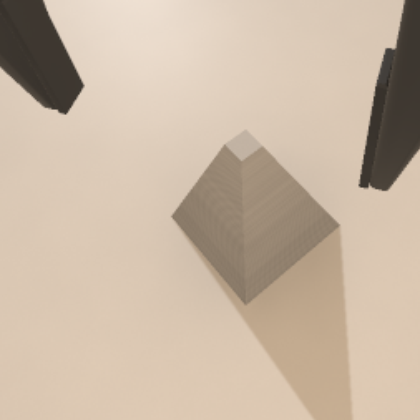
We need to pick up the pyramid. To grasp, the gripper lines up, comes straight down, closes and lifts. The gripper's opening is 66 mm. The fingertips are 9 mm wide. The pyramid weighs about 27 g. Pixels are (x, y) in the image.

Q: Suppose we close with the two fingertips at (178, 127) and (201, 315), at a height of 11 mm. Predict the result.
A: It slips out as the fingers close.
